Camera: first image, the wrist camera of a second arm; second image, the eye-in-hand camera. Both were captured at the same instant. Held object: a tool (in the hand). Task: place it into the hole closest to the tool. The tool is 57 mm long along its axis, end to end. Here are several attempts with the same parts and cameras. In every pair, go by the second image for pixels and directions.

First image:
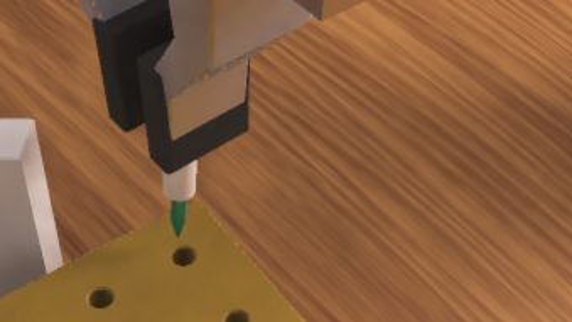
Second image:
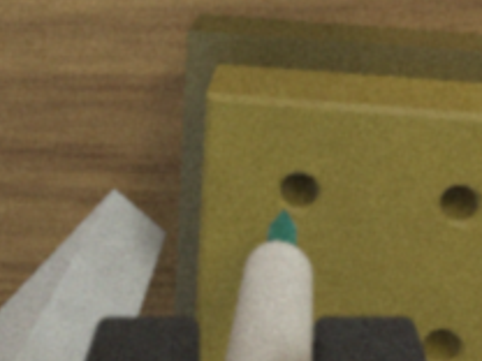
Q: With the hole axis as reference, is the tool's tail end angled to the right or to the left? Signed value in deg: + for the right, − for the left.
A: -3

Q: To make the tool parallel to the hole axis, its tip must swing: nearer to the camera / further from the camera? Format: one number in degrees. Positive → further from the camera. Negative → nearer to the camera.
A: -5

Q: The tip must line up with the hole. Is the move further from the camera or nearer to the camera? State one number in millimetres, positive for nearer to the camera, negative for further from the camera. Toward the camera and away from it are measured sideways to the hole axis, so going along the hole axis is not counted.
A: -0.2

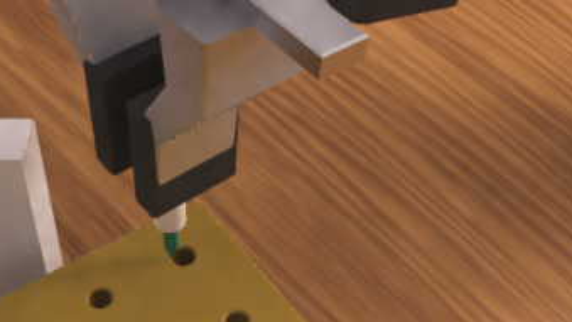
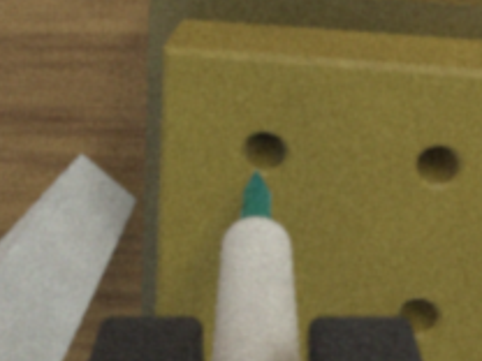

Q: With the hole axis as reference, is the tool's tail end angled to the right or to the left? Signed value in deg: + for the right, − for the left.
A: 3

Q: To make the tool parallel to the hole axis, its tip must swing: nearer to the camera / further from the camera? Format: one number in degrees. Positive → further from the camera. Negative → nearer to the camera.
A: 2

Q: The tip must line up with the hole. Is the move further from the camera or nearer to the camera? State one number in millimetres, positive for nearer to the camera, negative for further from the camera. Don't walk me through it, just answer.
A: 3.2
